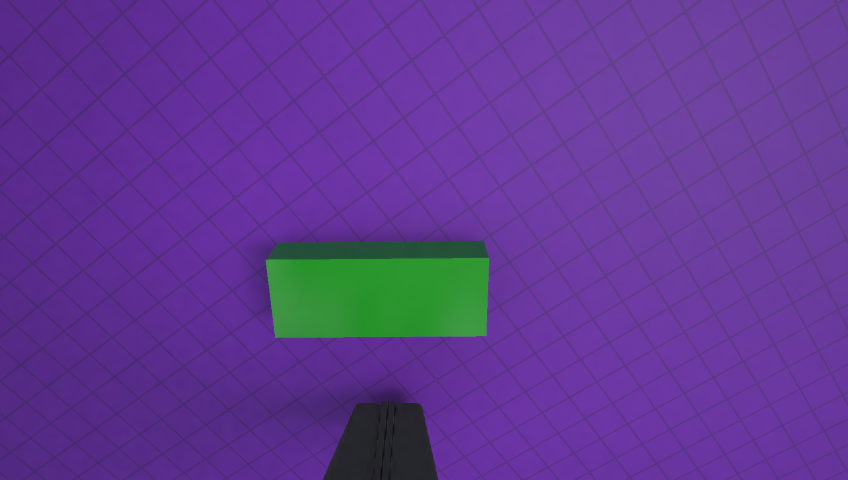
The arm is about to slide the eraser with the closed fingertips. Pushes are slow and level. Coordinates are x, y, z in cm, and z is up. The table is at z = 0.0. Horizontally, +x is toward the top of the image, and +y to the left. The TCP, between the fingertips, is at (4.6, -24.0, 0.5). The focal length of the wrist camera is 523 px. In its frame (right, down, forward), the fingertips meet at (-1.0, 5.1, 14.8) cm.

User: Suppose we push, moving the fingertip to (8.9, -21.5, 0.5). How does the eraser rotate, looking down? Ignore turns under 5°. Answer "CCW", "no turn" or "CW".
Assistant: CW
